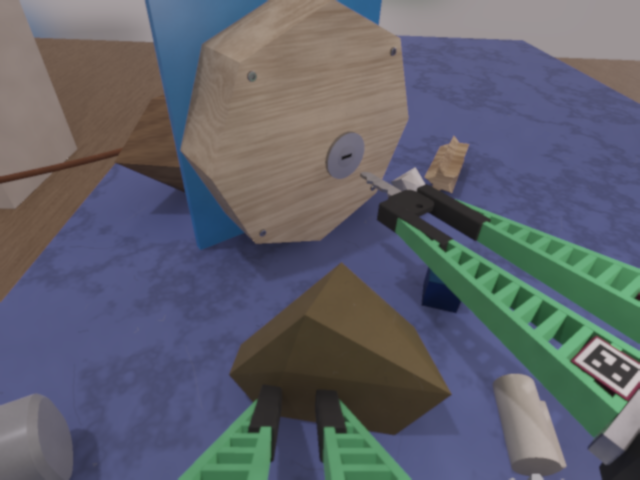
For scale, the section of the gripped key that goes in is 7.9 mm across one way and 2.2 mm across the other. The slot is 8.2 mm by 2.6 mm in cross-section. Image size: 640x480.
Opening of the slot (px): [346, 156]
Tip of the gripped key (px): [361, 173]
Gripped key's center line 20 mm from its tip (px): [385, 188]
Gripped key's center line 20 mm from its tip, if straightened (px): [385, 188]
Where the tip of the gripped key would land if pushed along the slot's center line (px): [346, 164]
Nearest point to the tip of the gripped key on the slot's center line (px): [362, 165]
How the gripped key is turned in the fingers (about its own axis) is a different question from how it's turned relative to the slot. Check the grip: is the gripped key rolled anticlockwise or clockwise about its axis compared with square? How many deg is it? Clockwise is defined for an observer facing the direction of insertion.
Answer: Unclear from this view: probably between 11° clockwise and 17° anticlockwise. A closer look or another angle would help.
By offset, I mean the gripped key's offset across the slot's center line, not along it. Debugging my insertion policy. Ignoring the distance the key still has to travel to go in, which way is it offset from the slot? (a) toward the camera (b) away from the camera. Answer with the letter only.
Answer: b
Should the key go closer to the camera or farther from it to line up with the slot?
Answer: Closer
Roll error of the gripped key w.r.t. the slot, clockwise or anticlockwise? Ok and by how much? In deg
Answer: Can't tell exactly from this view: probably between 14° clockwise and 14° anticlockwise. I'd look again from closer, or from another side.
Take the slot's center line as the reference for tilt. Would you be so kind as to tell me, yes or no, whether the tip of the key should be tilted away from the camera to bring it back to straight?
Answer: No
